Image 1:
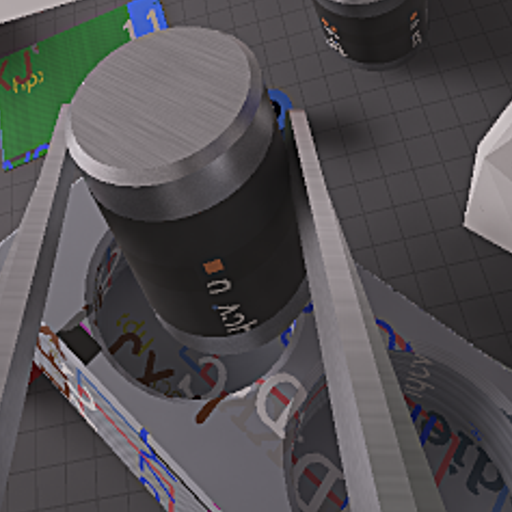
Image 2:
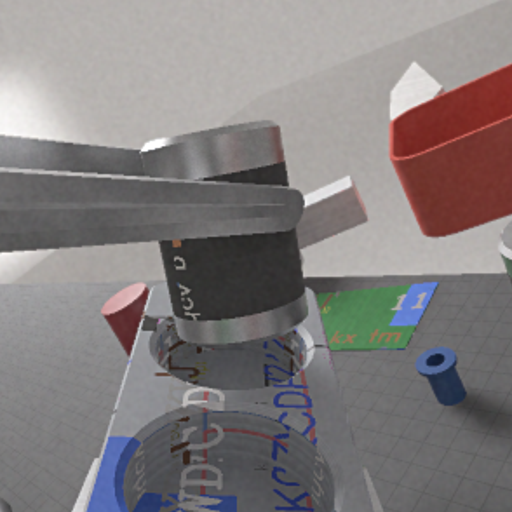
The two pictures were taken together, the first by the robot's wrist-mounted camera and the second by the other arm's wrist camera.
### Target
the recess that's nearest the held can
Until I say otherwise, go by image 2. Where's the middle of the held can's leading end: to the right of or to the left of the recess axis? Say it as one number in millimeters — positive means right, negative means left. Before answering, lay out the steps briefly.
Leading end at (243, 326), recess at (231, 341)
Gap along the axis ≈ 10.5 mm
Pushed straight in, it lands at (242, 355)
Its miss has a component of 11.8 px right
Scale that way ≈ 3.05 px/mm
Offset = 11.8 / 3.05 = 3.9 mm
Final answer: +3.9
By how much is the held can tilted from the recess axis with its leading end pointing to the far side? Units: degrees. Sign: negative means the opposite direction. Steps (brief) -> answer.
If it were straight, the held can would be seen about 60° from end-on
It's seen about 73° from end-on
Its rear end leans 73 - 60 = 13° to the far side, so its leading end points to the near side
Final answer: -13
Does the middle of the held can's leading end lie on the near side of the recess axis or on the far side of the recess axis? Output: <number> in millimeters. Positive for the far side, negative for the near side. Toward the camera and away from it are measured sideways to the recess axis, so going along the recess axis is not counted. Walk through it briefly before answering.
Image 2: leading end at (243, 326), recess at (231, 341)
Image 1: leading end at (233, 268), recess at (195, 283)
Let g be the gap along the axis, d the offset away from image 2's camera, and s the offset to the right in image 2
s ≈ 3.9 mm
In image 2 it looks 4.6 mm out along the axis: 0.85 g + 0.52 d - 0.01 s = 4.6
In image 1 it looks 8.9 mm across the axis (right is positive): -0.78 d + 0.63 s = 8.9
Solving: g = 10.5 mm, d = -8.3 mm
Final answer: -8.3
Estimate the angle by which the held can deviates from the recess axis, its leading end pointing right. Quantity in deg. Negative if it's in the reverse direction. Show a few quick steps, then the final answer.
Leading end at (243, 326)
50 mm back along its center line: (214, 167)
If it were straight, that would be at (249, 169)
The difference has a component of 35.3 px left
At about 3.49 px/mm, that's 35.3 / 3.49 = 10.1 mm
Its rear end leans asin(10.1 / 50) = 12° that way, so its leading end points right
Final answer: +12
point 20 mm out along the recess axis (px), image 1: (197, 231)
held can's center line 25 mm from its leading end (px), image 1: (205, 201)
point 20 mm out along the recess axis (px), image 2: (232, 287)
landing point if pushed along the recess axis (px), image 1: (231, 294)
